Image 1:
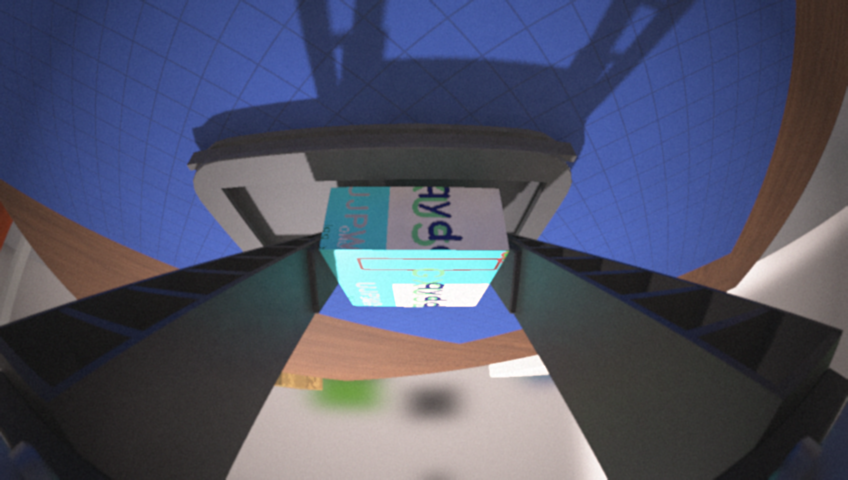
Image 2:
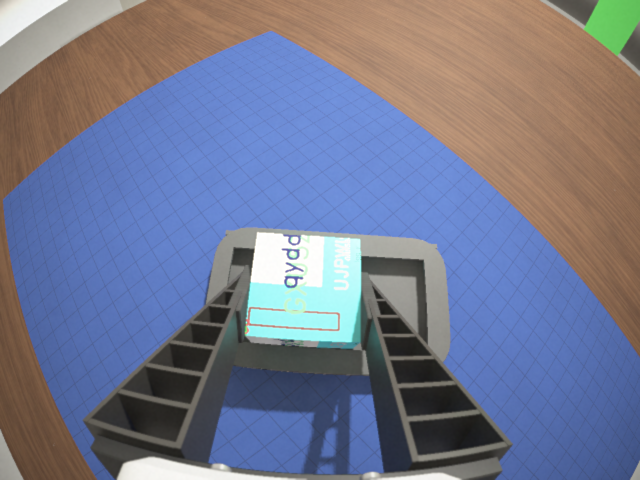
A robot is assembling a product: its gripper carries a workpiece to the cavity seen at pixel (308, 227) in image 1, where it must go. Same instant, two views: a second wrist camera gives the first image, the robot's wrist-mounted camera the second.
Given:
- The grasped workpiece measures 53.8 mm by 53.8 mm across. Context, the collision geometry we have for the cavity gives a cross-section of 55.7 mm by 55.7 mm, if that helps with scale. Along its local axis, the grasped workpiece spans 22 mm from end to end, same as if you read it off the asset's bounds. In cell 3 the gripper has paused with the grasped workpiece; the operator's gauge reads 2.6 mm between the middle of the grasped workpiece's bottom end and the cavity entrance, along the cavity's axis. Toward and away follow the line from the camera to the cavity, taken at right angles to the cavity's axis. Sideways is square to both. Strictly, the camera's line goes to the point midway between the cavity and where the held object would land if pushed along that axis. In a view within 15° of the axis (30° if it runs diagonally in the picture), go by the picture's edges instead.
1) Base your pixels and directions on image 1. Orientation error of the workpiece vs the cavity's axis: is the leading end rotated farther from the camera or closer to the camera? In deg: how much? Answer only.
2° closer

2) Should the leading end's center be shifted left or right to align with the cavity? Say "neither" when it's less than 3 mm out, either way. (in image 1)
left

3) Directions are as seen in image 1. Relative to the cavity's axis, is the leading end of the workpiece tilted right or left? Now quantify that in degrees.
1° right

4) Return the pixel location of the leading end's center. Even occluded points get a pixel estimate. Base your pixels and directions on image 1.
[414, 230]

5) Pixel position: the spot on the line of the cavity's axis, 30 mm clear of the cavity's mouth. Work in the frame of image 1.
[298, 298]

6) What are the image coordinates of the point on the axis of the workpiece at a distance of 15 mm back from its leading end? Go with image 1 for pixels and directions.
[414, 266]

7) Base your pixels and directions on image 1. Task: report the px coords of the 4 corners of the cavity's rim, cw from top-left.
[220, 188], [368, 179], [381, 258], [273, 258]

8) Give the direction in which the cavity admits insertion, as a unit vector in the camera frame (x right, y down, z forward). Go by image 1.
[-0.04, -0.86, 0.50]

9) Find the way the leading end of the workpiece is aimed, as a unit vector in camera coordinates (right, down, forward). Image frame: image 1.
[-0.01, -0.88, 0.48]

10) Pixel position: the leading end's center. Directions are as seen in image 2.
[304, 298]

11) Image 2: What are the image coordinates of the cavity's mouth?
[380, 302]

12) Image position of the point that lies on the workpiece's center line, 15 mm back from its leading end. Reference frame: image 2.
[305, 289]

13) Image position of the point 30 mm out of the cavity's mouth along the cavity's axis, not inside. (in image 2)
[393, 286]

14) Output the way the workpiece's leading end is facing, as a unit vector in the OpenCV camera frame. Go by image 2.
[-0.07, 0.45, 0.89]

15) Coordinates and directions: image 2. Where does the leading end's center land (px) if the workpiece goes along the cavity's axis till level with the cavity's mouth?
[304, 299]

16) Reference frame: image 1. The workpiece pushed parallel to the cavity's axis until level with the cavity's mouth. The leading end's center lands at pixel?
[414, 225]
